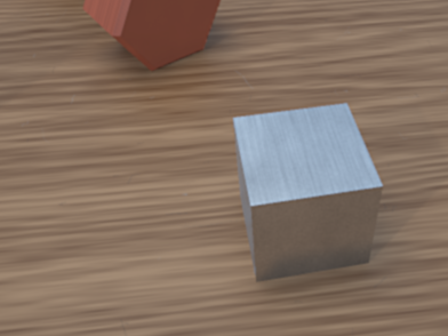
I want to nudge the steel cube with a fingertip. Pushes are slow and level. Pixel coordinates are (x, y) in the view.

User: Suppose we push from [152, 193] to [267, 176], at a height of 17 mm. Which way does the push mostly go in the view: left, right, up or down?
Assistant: right

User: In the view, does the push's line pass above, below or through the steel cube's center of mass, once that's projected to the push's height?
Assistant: Above it

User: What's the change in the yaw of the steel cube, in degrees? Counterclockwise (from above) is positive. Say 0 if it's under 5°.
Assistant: -33
